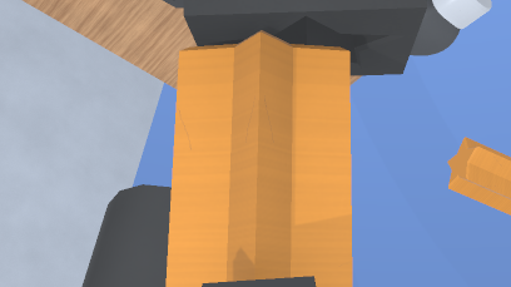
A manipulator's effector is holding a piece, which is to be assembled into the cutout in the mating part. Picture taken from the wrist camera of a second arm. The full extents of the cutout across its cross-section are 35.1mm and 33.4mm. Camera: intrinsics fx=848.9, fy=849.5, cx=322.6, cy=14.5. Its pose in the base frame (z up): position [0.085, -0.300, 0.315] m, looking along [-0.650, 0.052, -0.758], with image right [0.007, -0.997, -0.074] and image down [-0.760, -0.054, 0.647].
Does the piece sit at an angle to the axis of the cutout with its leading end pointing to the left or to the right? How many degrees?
Right, 2°
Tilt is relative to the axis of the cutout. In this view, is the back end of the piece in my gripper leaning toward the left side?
Yes
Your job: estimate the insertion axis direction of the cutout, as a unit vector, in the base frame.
[0.50, 0.11, -0.86]
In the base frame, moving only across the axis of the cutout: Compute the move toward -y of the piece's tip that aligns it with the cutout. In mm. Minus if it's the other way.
8.2
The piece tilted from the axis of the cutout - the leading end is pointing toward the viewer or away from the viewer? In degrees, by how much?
0°
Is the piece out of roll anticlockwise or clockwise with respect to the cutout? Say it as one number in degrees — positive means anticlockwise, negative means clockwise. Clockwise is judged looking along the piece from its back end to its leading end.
0
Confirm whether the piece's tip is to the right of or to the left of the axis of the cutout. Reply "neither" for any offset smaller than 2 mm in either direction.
Left
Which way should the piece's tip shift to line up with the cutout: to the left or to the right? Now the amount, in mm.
Right, 8.2 mm
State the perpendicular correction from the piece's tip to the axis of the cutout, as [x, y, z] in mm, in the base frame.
[0.4, -8.2, -0.8]
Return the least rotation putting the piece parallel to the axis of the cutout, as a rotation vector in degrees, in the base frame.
[2, 0, 1]
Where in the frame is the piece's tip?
(266, 54)
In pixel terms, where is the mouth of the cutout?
(307, 48)
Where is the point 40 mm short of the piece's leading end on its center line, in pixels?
(261, 262)
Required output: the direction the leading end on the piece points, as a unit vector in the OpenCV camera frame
[0.00, -0.94, 0.33]
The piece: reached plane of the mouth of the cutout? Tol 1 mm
Yes
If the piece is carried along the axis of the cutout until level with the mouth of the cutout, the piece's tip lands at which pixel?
(266, 50)
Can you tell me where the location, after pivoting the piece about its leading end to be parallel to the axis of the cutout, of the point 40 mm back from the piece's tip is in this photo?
(269, 262)
